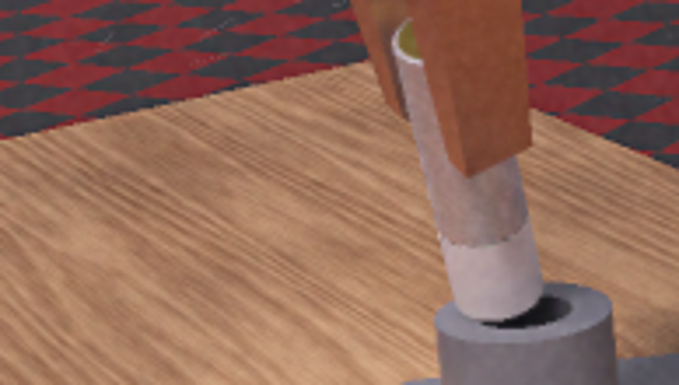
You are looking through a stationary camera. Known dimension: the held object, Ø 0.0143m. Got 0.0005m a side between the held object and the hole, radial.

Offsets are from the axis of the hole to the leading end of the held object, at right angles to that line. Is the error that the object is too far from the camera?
Yes
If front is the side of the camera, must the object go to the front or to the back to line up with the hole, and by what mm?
To the front, 3.1 mm.
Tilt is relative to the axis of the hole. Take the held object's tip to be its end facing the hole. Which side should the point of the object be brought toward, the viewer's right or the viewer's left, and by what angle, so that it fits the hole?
The viewer's left, 6°
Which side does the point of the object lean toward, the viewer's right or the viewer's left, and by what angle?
The viewer's right, 6°
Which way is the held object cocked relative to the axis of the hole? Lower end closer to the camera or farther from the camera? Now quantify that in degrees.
Farther, 20°
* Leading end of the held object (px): [499, 292]
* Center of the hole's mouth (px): [523, 311]
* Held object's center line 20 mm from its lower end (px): [476, 193]
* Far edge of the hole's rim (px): [521, 295]
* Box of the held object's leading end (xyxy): [454, 263, 544, 322]
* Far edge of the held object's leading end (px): [495, 264]
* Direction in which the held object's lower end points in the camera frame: [0.18, 0.78, 0.60]
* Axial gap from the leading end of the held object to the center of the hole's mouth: 2.4 mm
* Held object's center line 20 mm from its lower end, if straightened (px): [487, 170]
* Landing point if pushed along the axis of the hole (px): [500, 307]
